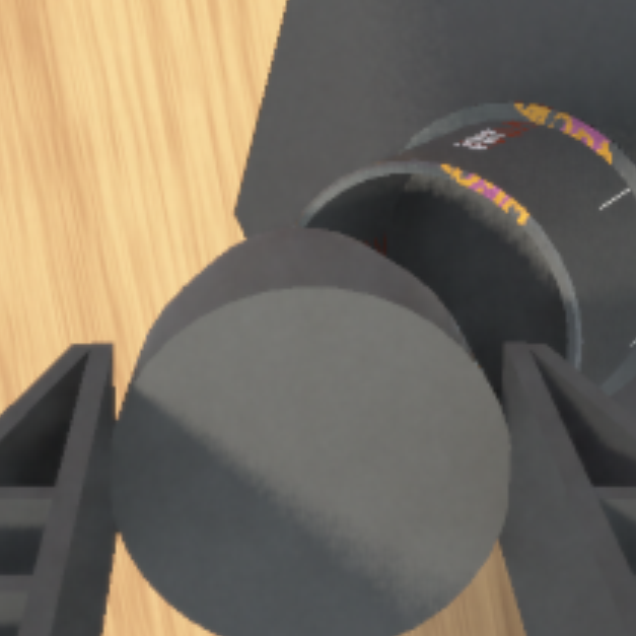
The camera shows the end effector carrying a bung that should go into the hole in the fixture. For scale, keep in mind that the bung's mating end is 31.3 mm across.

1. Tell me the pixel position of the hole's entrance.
(418, 324)
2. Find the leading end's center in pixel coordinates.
(299, 343)
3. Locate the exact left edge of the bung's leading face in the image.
(176, 349)
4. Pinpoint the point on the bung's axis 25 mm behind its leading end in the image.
(308, 458)
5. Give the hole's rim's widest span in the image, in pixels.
311 px
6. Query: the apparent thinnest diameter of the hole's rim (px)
271 px
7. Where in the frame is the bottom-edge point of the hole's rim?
(415, 470)
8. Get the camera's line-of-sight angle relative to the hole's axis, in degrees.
28°
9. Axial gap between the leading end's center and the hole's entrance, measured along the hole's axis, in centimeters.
1.24 cm
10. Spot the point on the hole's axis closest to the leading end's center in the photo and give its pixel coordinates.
(369, 357)
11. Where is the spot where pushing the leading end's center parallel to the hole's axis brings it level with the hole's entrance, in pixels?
(352, 312)
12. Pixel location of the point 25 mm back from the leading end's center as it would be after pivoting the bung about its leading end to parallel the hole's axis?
(167, 421)
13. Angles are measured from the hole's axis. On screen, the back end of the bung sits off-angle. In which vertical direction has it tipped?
Down
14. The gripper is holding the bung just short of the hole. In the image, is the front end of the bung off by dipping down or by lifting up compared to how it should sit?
up
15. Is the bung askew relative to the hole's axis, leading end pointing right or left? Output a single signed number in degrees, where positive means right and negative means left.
-28
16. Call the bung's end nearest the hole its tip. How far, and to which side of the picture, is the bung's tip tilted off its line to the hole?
28° to the left
